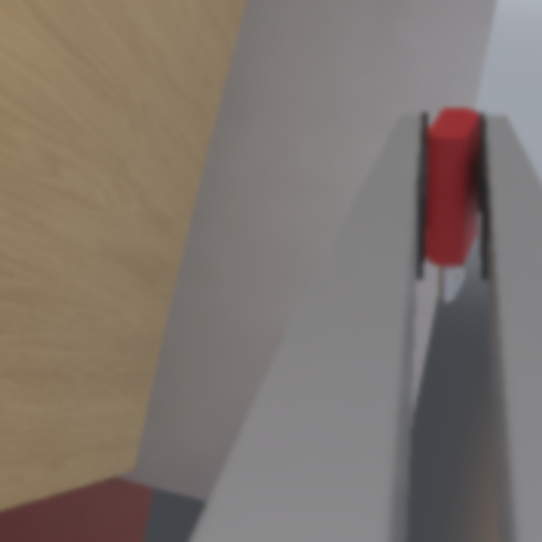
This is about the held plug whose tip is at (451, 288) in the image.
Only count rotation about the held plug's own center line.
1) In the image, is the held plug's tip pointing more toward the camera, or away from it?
away
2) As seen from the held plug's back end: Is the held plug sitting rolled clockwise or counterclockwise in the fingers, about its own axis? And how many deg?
14° clockwise
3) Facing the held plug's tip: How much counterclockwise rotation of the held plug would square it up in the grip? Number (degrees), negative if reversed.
-14
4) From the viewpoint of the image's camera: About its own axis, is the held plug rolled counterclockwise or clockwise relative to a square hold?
clockwise
